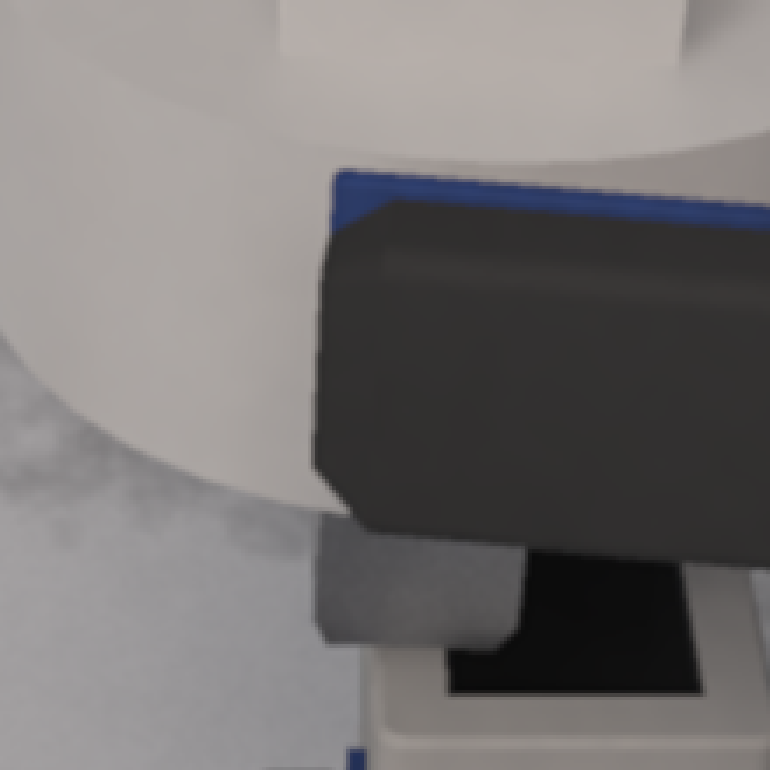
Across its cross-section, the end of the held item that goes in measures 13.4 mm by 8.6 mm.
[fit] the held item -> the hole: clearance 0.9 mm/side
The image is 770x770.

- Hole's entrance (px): (563, 588)
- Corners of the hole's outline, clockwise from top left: (439, 492), (663, 492), (697, 692), (454, 692)
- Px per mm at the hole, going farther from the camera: 13.0
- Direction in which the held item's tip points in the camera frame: [-0.04, 0.71, 0.70]
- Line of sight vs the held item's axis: 53°
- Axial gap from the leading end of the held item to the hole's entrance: 1.5 mm
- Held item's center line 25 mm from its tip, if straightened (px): (423, 31)
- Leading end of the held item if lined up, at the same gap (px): (565, 559)
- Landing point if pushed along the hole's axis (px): (404, 594)

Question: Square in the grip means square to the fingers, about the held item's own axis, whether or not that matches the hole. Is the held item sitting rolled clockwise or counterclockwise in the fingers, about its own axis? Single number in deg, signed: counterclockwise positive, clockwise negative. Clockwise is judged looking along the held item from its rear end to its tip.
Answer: 8

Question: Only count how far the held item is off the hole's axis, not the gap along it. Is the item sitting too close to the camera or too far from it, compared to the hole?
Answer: Too close

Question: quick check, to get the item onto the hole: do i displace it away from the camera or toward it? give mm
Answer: away from the camera, 1.1 mm

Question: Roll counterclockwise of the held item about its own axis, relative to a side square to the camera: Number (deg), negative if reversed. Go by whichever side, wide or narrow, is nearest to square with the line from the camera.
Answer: 5

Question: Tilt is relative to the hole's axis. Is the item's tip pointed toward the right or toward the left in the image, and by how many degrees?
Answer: Toward the left, 2°

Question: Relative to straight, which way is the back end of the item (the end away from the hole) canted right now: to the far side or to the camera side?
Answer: Camera side

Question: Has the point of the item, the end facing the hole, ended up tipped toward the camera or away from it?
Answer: Away from it

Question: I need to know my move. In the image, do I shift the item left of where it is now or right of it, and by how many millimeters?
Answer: Right of it, 7.1 mm

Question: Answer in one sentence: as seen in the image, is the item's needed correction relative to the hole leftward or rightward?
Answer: Its needed correction is rightward.
